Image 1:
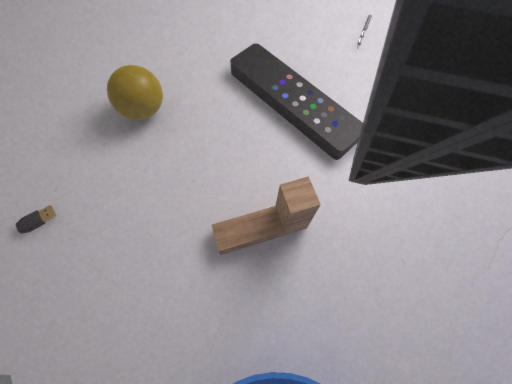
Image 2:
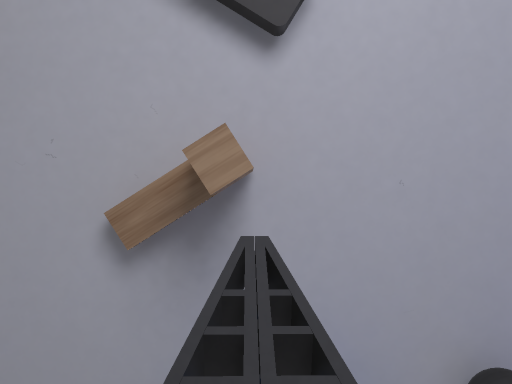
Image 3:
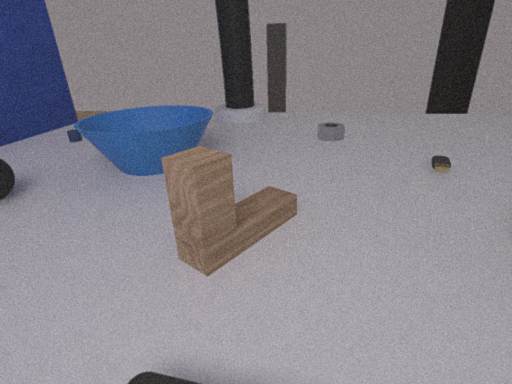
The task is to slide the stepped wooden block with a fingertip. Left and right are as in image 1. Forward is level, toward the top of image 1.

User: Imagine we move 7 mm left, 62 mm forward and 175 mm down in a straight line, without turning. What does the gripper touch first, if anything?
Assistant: The stepped wooden block
